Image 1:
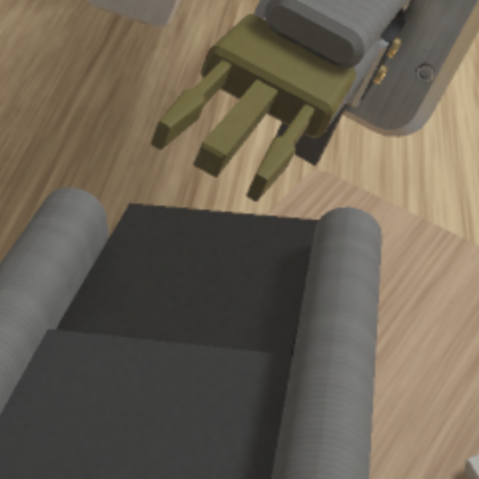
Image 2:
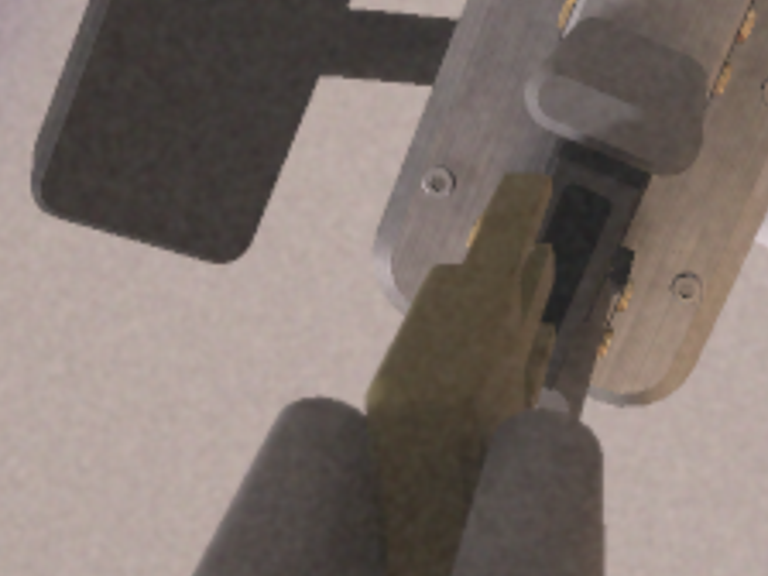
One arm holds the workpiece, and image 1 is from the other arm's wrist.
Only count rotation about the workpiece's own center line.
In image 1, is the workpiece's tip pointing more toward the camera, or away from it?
toward
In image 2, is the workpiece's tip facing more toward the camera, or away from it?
away
